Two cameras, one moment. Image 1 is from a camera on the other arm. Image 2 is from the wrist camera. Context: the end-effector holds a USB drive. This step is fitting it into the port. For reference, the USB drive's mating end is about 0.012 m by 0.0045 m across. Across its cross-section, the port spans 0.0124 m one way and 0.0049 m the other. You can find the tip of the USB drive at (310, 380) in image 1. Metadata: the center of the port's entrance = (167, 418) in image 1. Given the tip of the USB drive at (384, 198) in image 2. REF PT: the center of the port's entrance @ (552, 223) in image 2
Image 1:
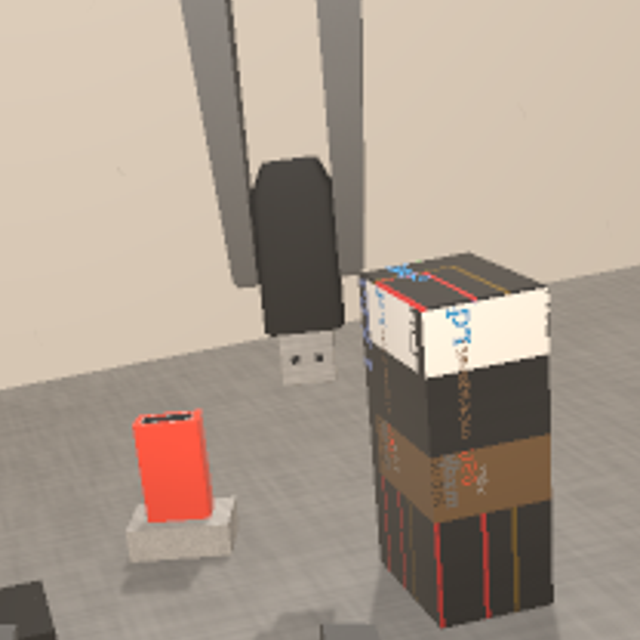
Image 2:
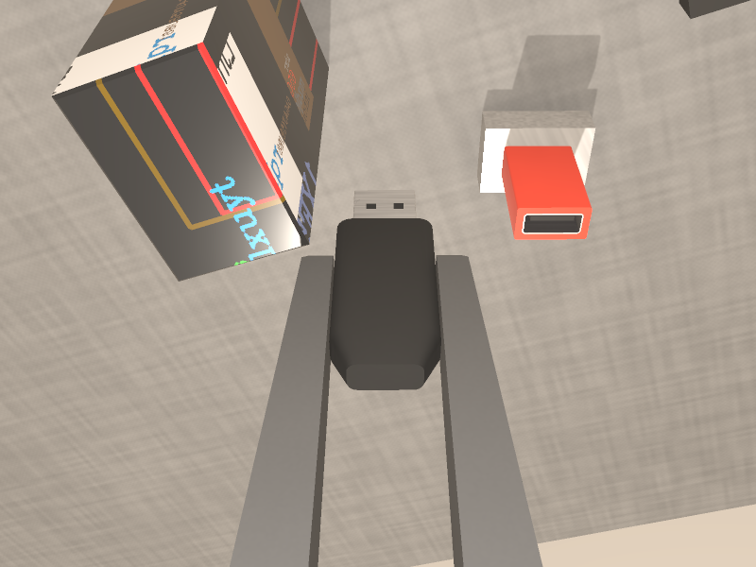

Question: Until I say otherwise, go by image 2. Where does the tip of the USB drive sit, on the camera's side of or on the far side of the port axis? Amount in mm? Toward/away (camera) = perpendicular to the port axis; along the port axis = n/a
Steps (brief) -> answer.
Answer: Image 2: tip at (384, 198), port at (552, 223)
Image 1: tip at (310, 380), port at (167, 418)
Let g be the gap along the axis, d the offset away from image 2's camera, and s the offset to the right in image 2
s ≈ -33.8 mm
In image 2 it looks -13.5 mm out along the axis: 0.62 g + 0.77 d + 0.12 s = -13.5
In image 1 it looks 3.5 mm out along the axis: 0.96 g + 0.29 d = 3.5
Solving: g = 9.7 mm, d = -20.1 mm
=> camera's side, 20.1 mm
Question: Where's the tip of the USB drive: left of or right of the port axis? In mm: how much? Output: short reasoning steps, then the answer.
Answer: Tip at (384, 198), port at (552, 223)
Gap along the axis ≈ 10.0 mm
Pushed straight in, it lands at (384, 171)
Its miss has a component of 158.7 px left
Scale that way ≈ 4.7 px/mm
Offset = 158.7 / 4.7 = 33.8 mm
=> left, 33.8 mm
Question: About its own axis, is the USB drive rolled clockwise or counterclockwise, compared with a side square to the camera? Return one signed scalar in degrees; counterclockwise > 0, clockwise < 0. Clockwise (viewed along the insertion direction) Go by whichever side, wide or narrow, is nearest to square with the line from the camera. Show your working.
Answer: Across its tip, its midline runs from (354, 198) to (414, 198)
Square to the camera, that would run from (354, 198) to (414, 198)
So it's rolled about 0°
=> 0
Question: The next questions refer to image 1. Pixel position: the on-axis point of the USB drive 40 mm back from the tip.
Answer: (292, 199)
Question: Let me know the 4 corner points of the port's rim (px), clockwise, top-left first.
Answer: (144, 417), (193, 413), (190, 419), (141, 424)
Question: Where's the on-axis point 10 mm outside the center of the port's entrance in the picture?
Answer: (161, 378)
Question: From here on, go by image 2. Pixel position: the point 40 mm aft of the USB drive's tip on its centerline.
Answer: (385, 341)
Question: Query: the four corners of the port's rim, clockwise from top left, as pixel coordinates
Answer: (525, 214), (582, 214), (579, 232), (523, 232)
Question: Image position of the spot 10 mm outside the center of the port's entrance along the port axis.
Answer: (560, 252)
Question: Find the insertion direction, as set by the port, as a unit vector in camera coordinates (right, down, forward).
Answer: [0.00, -0.65, 0.76]
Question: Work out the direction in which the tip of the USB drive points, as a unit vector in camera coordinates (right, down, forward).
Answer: [0.00, -0.65, 0.76]
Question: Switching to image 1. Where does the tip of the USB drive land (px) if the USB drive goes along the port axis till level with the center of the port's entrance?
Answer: (314, 422)
